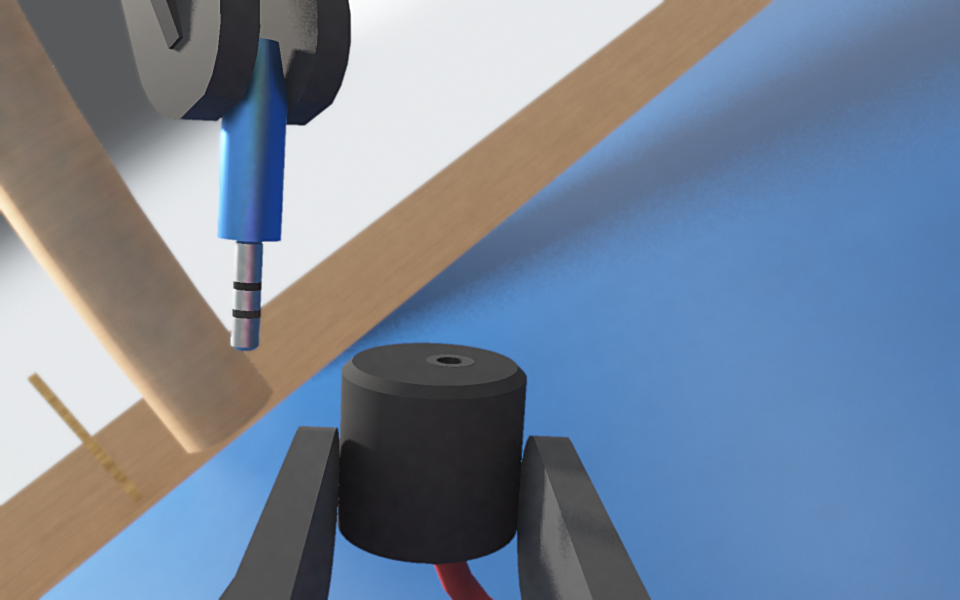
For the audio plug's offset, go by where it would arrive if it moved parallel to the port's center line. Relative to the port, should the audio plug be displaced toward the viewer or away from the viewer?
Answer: Away from the viewer
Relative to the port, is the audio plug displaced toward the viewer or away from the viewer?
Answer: Toward the viewer
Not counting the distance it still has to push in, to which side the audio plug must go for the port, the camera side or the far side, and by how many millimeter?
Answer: To the far side, 11.4 mm.
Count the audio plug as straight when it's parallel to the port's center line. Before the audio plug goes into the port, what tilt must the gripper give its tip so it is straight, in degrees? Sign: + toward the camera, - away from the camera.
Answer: -3°
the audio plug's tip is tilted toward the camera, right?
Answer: yes
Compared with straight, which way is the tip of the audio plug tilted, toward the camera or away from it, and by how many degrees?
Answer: Toward the camera, 3°
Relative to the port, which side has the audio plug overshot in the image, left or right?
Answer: Left
